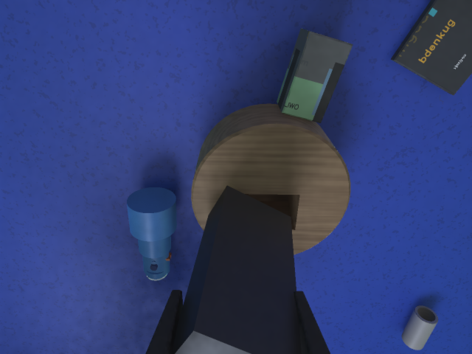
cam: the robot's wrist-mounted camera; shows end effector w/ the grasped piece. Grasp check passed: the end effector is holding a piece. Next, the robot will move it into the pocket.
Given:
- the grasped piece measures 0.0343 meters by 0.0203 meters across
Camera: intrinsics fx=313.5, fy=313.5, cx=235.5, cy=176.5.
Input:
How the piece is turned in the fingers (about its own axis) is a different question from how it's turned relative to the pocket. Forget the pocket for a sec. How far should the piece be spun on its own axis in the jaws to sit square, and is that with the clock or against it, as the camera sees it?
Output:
26.8 degrees against the clock

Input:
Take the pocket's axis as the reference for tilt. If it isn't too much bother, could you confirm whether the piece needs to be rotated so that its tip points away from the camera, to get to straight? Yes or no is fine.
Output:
Yes

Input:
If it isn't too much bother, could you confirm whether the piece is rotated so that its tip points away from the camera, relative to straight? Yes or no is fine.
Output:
No

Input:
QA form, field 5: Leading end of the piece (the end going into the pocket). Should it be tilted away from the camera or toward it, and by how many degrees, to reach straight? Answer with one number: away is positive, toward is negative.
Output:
2.0°

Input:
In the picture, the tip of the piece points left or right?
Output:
right

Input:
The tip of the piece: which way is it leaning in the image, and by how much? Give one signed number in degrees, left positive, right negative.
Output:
-6.2°

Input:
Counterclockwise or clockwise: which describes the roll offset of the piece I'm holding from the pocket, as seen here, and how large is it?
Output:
Clockwise, 26.9°.

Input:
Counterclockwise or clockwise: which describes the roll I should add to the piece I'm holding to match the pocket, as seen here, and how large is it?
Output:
Counterclockwise, 26.9°.

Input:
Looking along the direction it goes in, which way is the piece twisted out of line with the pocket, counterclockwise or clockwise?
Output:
It's twisted 26.9° clockwise out of line.

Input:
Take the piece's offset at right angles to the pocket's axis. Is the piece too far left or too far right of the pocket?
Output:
left

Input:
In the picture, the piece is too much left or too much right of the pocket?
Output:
Too much left

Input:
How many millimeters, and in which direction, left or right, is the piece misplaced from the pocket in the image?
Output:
6.5 mm, left

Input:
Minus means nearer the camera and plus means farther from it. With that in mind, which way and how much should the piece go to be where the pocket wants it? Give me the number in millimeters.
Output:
+1.1 mm

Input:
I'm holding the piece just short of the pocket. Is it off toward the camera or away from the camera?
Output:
It's off toward the camera.

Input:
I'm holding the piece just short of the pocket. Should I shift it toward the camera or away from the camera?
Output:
I should shift it away from the camera.
